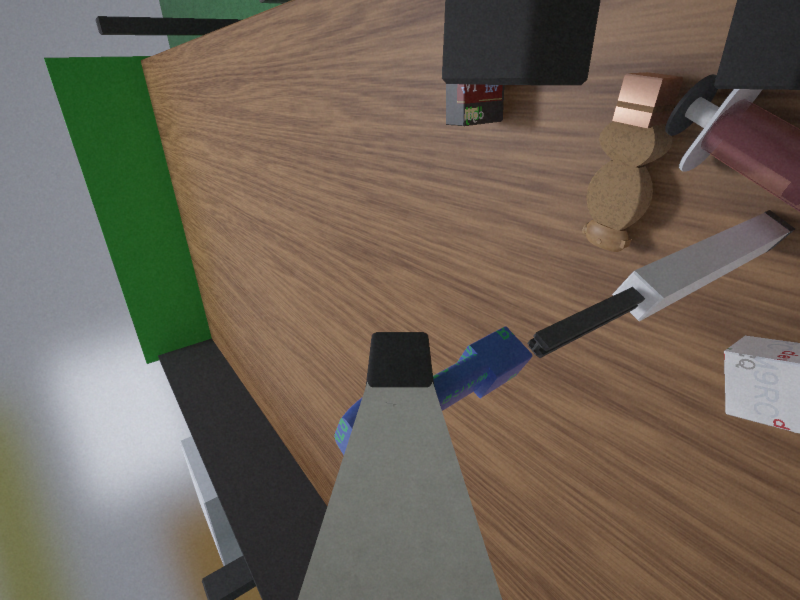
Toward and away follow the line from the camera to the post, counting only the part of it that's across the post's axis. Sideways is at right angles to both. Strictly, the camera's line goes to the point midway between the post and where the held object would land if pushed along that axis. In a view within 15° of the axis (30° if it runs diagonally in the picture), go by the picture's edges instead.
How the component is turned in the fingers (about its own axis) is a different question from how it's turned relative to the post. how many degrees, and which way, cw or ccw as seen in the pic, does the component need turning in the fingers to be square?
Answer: 28° ccw
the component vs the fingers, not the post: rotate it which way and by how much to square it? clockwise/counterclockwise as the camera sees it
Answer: counterclockwise, 28°
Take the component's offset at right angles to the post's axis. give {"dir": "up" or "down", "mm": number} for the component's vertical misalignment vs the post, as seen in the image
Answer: {"dir": "up", "mm": 1.8}
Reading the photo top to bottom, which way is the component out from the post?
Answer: Toward the top
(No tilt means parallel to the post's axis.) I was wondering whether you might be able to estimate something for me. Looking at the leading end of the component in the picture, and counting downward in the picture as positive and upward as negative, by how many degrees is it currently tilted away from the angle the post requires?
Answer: -3°
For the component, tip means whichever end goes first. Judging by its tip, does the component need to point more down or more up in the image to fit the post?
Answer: down
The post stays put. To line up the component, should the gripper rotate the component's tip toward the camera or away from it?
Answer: Rotate the tip 3° toward the camera.
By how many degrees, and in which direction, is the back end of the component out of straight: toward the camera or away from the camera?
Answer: 3°, toward the camera
